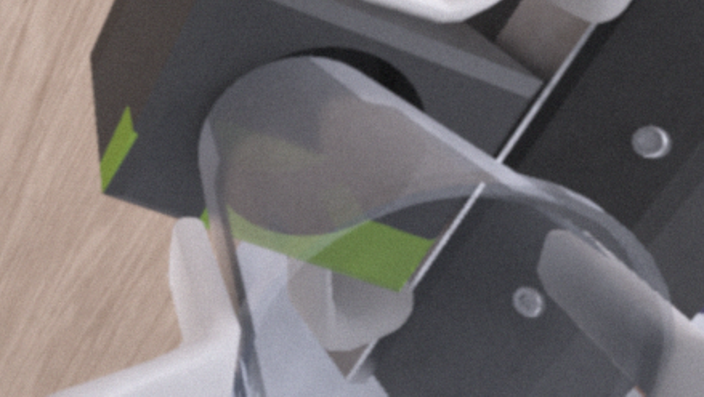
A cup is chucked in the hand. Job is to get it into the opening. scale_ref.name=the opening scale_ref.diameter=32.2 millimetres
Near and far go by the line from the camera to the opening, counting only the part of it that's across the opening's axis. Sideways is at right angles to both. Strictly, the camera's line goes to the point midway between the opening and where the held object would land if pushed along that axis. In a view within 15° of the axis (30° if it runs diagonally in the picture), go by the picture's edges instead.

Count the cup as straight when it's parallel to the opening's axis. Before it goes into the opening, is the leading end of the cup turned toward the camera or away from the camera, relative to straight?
away
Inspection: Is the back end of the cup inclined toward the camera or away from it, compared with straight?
The back end is inclined 2° toward the camera.
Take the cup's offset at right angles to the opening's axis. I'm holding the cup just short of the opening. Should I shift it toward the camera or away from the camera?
I should shift it away from the camera.
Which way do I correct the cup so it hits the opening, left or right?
right
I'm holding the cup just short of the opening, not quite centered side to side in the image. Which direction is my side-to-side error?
Leftward.
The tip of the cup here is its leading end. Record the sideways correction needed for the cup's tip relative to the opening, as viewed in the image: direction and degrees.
Right, 3°
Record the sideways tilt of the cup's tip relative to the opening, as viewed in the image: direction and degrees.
Left, 3°
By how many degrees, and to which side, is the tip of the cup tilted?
3° to the left
